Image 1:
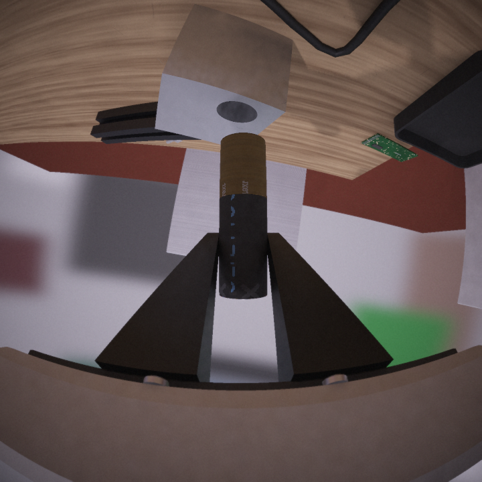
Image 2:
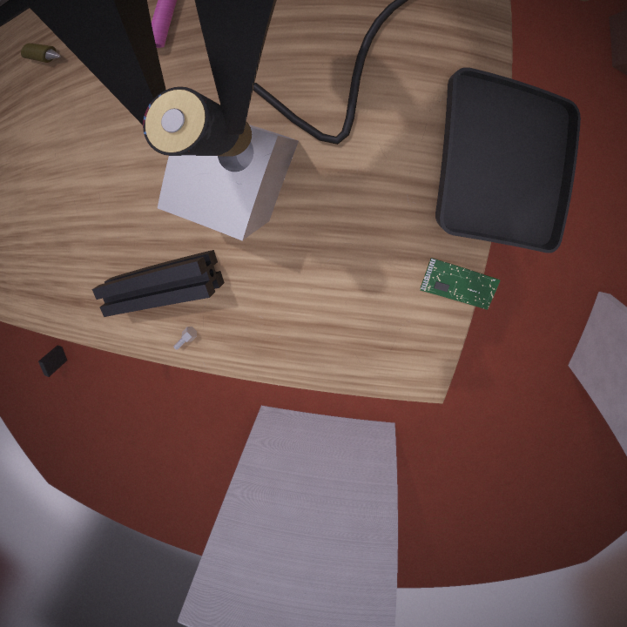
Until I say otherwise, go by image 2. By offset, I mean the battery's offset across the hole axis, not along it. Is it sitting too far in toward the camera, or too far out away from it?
Too far in toward the camera

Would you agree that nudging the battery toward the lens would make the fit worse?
Yes

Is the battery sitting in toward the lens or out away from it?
in

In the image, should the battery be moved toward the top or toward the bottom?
Bottom

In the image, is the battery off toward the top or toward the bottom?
Top

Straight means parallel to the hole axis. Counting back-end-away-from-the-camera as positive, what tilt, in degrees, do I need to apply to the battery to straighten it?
9 degrees

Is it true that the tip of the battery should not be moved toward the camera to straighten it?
No

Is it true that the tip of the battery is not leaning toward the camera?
Yes

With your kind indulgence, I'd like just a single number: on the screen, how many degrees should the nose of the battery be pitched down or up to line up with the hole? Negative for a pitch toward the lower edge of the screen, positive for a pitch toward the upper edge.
+2°

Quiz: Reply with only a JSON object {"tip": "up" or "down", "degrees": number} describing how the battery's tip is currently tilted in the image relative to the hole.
{"tip": "down", "degrees": 2}

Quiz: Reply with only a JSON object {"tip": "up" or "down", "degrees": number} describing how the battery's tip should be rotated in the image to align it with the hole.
{"tip": "up", "degrees": 2}
